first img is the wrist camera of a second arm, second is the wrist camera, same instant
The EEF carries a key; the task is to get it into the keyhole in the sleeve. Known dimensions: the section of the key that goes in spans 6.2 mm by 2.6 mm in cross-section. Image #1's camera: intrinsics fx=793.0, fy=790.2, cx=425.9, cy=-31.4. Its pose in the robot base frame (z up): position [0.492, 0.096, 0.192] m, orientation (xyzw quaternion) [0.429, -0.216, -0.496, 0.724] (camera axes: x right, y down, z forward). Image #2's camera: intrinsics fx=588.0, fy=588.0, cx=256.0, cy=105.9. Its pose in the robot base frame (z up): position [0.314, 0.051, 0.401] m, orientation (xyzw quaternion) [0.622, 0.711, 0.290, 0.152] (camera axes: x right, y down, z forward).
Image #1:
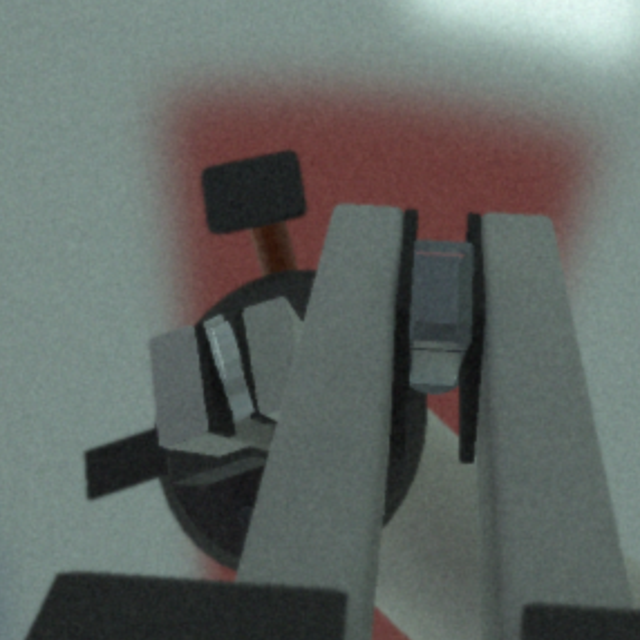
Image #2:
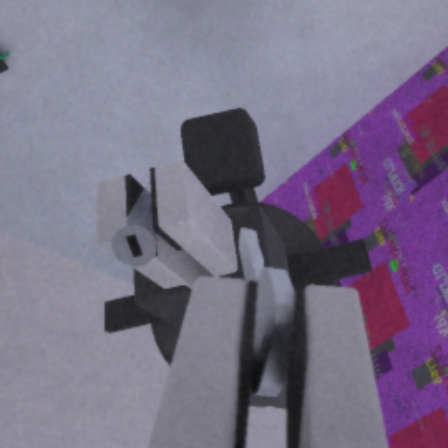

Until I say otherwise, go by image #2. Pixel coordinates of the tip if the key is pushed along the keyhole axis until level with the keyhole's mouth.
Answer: [248, 214]

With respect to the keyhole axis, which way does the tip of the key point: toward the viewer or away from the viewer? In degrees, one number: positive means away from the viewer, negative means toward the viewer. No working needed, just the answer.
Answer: 6

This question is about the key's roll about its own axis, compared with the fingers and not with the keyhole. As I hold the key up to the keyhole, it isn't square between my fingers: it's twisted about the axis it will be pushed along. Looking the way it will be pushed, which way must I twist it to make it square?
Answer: Counterclockwise

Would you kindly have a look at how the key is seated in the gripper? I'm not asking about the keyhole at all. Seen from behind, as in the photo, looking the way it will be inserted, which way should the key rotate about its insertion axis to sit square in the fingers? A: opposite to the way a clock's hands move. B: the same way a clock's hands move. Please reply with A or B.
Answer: A

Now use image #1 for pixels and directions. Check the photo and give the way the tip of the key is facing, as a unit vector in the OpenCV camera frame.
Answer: [0.19, -0.53, -0.83]

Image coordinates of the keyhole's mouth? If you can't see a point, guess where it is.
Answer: [434, 346]

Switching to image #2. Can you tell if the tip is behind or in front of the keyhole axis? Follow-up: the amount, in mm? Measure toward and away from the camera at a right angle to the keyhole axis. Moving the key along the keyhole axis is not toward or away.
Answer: in front, 19.0 mm

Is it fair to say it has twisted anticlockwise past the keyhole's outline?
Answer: No

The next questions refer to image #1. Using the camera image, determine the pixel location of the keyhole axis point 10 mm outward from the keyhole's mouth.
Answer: [432, 355]

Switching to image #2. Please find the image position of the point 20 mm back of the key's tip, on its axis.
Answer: [255, 272]

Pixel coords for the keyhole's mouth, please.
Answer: [134, 245]

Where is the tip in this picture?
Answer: [245, 231]

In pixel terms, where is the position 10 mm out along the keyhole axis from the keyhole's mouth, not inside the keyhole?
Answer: [124, 265]

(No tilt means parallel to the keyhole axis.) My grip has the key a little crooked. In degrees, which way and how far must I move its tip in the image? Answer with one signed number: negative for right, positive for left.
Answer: -9°

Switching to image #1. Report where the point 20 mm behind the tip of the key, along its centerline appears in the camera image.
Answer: [226, 354]

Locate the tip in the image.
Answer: [225, 337]

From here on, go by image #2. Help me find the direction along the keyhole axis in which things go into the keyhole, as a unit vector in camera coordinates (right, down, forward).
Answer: [0.05, -0.27, 0.96]

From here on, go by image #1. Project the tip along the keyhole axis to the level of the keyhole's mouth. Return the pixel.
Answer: [212, 327]

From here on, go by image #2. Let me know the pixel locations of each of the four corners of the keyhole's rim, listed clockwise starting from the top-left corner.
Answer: [125, 236], [135, 234], [143, 255], [133, 257]

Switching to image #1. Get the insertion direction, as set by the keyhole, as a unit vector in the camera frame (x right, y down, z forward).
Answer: [0.01, -0.55, -0.84]

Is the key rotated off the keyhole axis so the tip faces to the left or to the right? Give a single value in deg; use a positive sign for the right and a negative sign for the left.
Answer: 11

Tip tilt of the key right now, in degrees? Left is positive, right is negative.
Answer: -11°

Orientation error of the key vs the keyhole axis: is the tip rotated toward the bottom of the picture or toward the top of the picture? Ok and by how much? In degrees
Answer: 0 deg
